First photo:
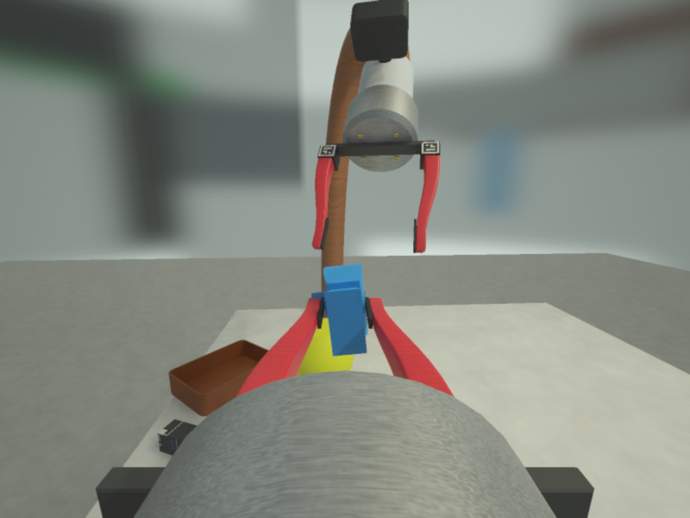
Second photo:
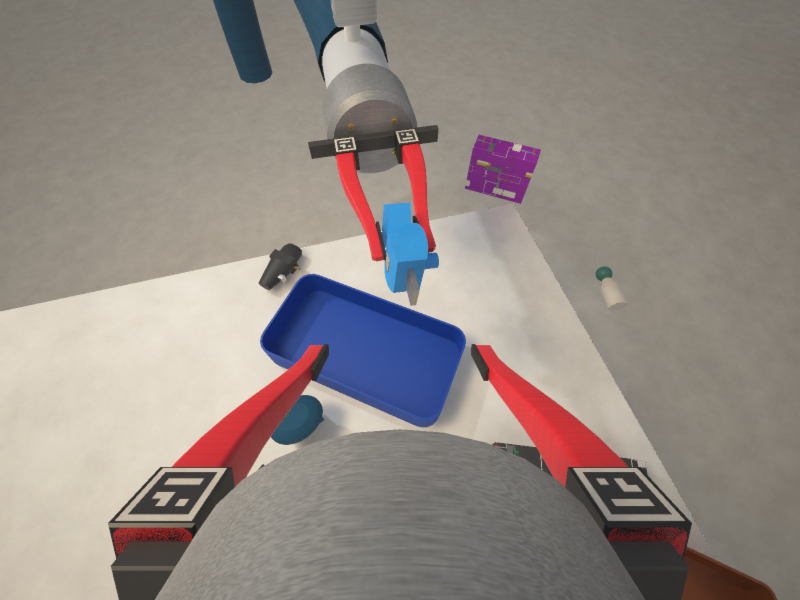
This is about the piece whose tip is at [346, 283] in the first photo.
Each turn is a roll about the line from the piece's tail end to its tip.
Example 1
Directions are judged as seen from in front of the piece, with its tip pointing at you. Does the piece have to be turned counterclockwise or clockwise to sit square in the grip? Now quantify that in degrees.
Counterclockwise, 5.9°

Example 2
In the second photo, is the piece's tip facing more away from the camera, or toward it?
Toward

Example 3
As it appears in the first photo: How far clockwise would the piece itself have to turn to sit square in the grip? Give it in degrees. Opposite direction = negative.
+5.9
